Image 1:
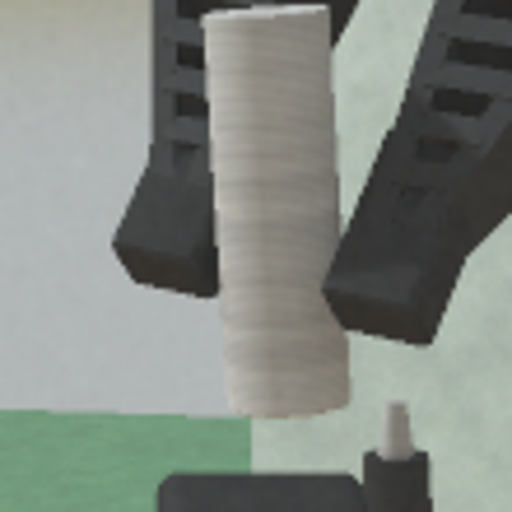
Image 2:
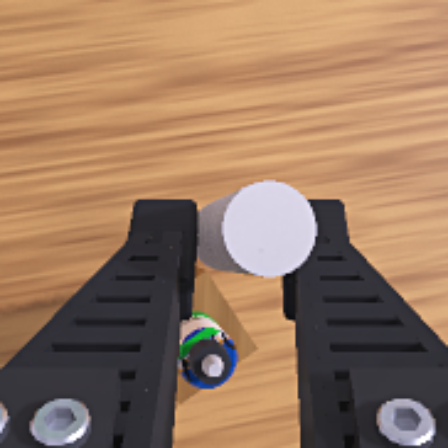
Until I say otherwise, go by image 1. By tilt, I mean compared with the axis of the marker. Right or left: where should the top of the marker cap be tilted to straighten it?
right
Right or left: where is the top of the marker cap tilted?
left
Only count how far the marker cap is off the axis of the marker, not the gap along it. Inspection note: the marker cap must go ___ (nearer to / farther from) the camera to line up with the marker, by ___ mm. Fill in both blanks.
Farther from, 20.4 mm
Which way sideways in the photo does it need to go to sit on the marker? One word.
right
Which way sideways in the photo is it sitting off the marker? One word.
left
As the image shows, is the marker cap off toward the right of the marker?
No
